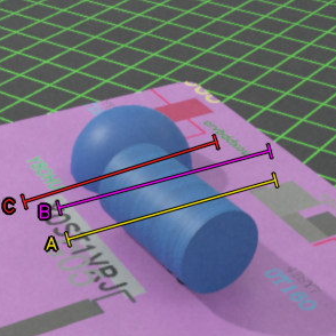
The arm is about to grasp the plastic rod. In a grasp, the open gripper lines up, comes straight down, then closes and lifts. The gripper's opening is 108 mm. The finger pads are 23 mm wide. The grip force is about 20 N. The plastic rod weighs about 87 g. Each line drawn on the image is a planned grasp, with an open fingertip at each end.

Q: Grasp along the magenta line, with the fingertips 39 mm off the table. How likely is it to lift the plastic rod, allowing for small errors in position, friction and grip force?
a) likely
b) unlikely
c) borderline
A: b
